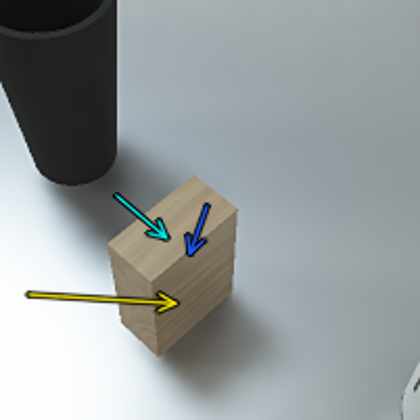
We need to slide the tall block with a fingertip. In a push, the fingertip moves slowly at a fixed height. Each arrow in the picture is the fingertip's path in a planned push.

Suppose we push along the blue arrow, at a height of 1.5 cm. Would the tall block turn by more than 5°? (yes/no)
no
